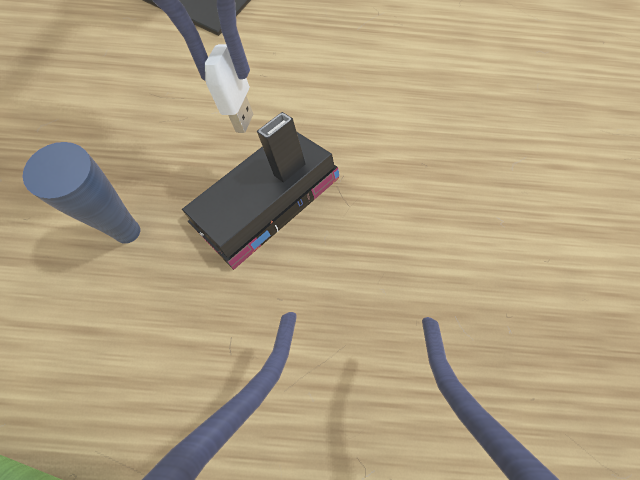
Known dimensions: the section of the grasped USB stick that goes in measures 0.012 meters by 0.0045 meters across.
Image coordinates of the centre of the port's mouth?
(274, 124)
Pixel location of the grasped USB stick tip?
(244, 123)
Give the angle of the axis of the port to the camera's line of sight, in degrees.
51
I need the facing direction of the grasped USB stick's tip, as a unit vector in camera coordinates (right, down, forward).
[0.17, 0.53, 0.83]
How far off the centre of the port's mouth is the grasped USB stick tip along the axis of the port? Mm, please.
2.0 mm
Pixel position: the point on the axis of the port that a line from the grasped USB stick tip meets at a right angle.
(273, 121)
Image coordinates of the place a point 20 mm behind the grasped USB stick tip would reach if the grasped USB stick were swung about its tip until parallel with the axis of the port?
(228, 83)
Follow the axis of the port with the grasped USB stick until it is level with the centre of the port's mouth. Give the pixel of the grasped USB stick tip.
(246, 127)
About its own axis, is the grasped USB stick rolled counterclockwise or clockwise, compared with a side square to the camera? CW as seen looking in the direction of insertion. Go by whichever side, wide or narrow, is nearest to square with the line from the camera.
Clockwise
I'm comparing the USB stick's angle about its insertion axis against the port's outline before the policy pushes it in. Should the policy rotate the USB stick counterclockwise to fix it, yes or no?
No.
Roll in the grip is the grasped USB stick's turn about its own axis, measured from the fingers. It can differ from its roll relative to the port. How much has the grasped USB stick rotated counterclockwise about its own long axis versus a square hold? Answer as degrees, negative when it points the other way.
-12
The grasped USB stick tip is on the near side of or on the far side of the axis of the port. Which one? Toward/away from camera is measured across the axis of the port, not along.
Far side
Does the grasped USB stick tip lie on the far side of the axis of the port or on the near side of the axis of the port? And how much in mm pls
5.0 mm to the far side
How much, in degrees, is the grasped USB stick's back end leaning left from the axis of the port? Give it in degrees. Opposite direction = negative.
0
